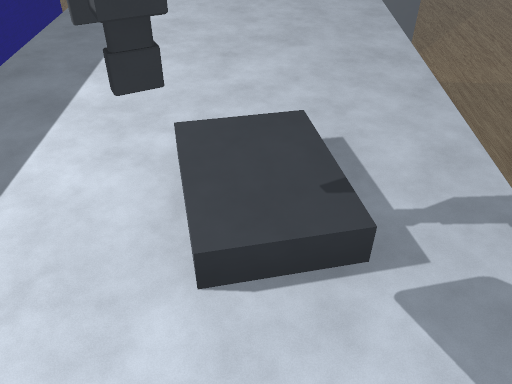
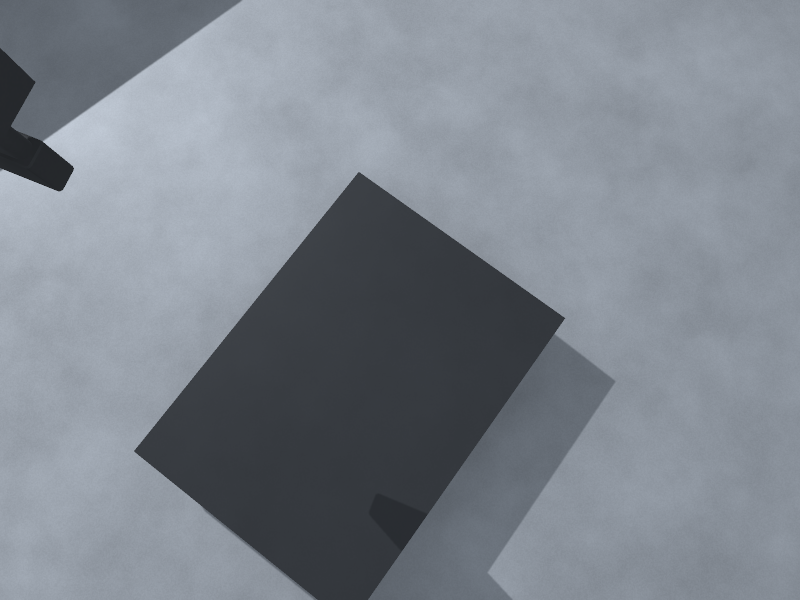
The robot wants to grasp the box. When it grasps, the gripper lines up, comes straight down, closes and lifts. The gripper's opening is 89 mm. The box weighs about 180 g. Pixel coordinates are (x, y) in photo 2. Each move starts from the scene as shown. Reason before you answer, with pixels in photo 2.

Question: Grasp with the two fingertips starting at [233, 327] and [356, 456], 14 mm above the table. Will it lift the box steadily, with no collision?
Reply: Way in: a finger hits the box at [339, 474].
Answer: No

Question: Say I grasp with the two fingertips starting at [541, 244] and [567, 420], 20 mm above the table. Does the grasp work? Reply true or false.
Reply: Way in: clear.
The fingers overlap it by 14 mm from their tips.
They meet a corner or a slope.
That's too steep for friction to hold.
Answer: false
